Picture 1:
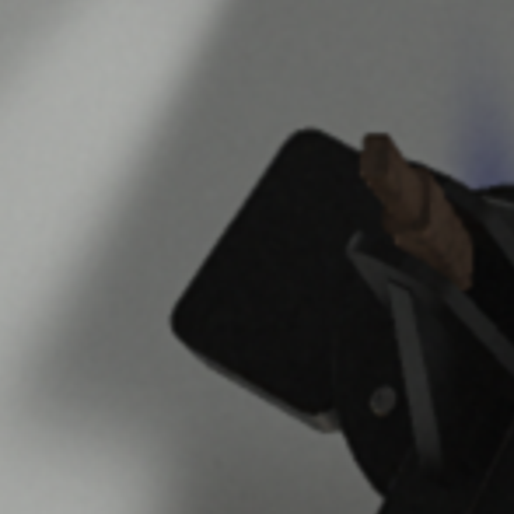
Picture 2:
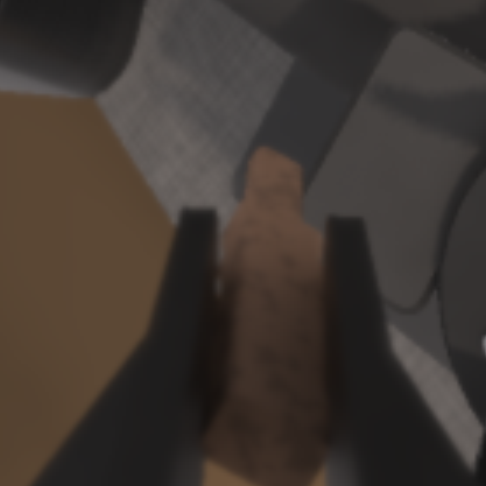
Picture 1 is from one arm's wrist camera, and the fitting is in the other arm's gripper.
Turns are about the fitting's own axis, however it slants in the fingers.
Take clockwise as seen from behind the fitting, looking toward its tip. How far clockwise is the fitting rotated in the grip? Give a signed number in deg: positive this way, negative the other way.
27

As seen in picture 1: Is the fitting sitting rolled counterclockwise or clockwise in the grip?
counterclockwise
